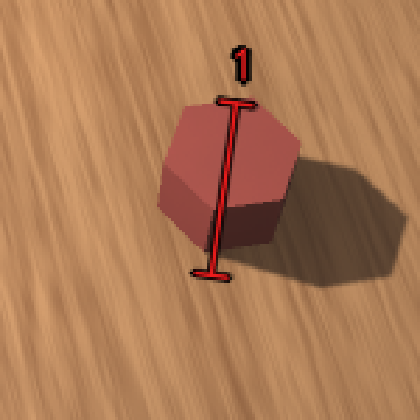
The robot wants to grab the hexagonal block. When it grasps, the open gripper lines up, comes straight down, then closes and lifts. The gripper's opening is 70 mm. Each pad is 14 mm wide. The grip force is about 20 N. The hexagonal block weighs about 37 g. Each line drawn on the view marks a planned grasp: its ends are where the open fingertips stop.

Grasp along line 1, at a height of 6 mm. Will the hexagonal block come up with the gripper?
Yes.
